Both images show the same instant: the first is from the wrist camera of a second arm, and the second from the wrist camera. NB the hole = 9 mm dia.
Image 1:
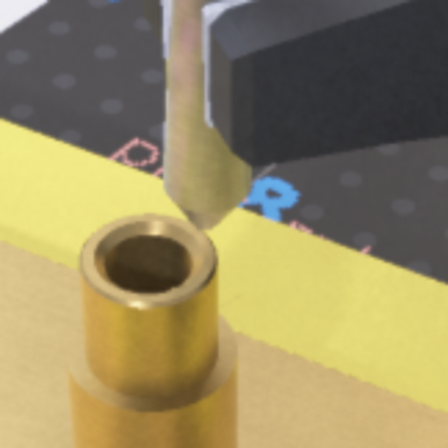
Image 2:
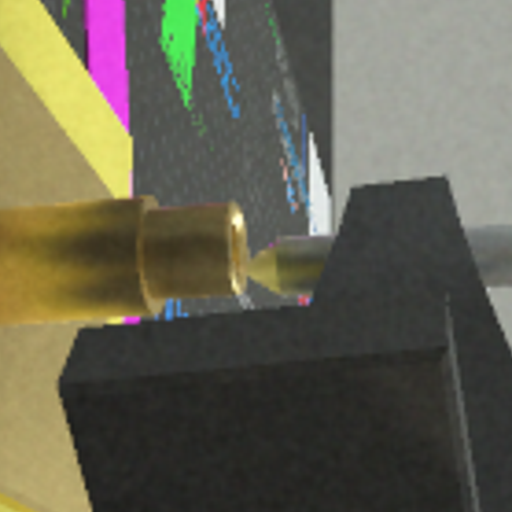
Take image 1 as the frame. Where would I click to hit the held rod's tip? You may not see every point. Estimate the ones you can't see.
[204, 224]
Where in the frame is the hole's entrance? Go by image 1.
[148, 256]
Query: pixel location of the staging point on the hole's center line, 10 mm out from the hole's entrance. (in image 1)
[145, 181]
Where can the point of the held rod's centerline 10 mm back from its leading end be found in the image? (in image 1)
[209, 147]
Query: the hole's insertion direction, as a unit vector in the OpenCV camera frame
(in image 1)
[-0.07, 0.68, 0.73]
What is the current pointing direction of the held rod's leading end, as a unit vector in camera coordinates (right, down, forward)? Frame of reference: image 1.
[-0.12, 0.70, 0.71]
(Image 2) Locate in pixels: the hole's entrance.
[239, 247]
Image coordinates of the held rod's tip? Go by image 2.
[248, 268]
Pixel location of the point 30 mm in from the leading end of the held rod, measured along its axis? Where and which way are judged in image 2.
[451, 258]
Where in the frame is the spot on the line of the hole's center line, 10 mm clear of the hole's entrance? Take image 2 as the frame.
[303, 242]
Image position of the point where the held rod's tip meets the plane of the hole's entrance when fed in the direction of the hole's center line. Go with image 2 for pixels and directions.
[233, 269]
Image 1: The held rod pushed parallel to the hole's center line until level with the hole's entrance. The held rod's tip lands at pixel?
[204, 240]
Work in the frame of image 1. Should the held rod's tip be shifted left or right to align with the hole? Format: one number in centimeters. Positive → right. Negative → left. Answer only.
-0.57
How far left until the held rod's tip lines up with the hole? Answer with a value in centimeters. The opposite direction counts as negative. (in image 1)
0.57
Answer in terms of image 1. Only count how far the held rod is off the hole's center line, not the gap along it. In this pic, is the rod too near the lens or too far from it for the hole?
Too far
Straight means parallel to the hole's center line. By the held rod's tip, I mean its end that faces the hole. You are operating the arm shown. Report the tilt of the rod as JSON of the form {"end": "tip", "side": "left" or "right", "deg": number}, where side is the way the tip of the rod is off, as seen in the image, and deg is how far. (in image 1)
{"end": "tip", "side": "left", "deg": 3}
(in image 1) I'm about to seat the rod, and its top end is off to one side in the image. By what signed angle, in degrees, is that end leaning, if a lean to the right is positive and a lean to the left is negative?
3°
